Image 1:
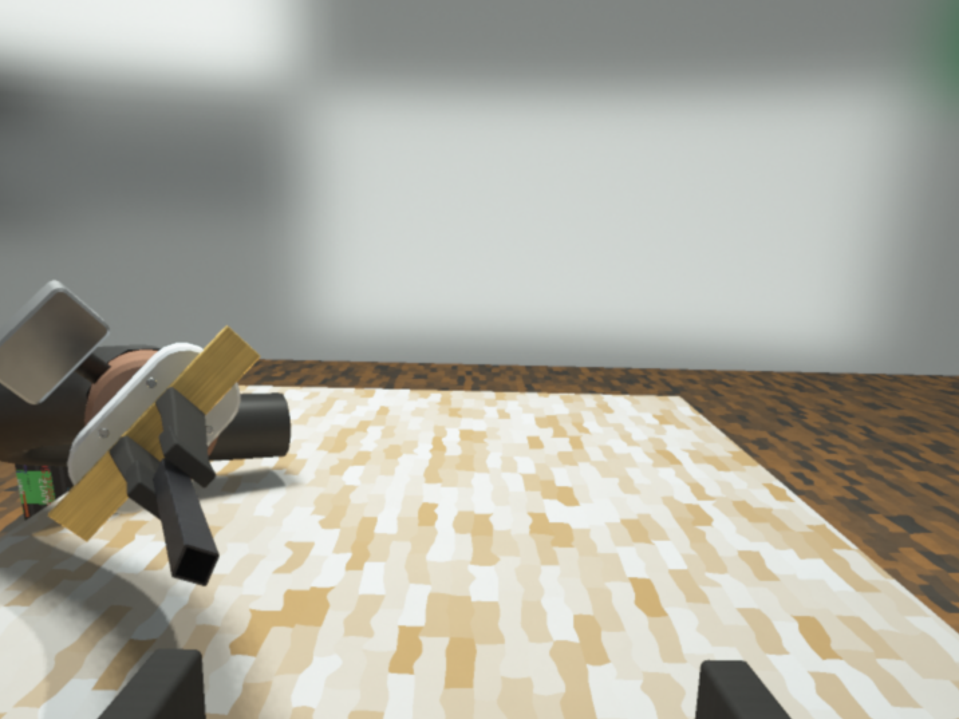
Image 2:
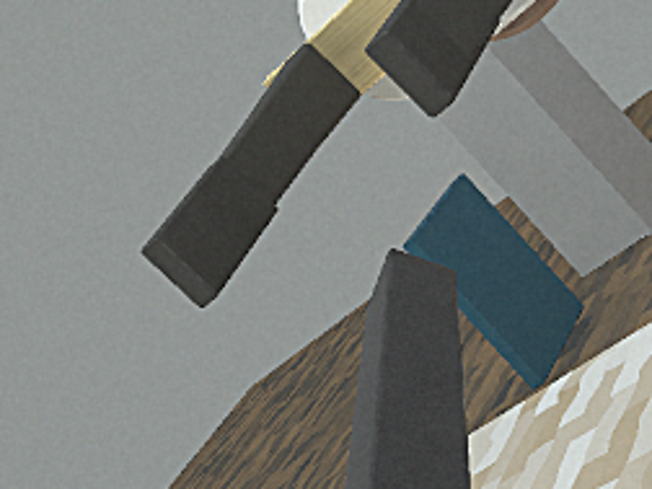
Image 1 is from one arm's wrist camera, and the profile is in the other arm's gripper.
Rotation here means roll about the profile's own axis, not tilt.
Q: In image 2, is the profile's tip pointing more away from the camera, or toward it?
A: Away

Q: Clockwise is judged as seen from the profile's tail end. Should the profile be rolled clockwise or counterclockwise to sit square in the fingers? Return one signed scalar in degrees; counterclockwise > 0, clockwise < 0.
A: 19.0

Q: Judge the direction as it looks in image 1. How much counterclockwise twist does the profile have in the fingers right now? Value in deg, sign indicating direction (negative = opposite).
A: 19.0

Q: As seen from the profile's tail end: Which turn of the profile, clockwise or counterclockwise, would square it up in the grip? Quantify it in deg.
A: Counterclockwise, 19.0 degrees

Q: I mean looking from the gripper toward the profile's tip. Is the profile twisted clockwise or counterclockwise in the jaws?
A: Clockwise
